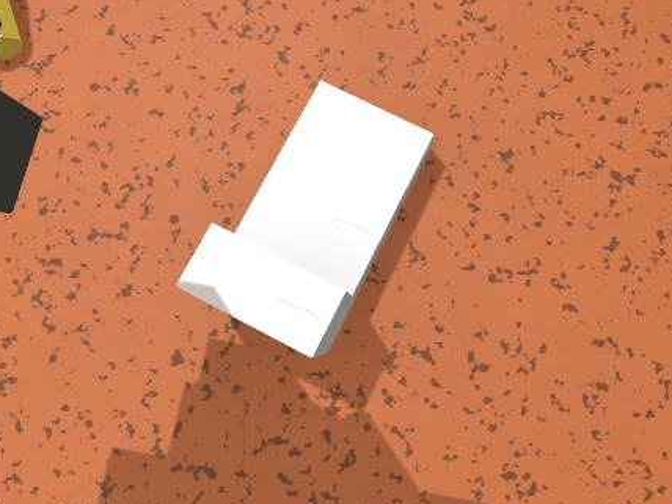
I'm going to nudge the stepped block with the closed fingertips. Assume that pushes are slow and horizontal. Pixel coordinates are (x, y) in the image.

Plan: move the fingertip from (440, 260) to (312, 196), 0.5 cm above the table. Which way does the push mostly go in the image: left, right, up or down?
left

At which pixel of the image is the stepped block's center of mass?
(311, 233)

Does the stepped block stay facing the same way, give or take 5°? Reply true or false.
false
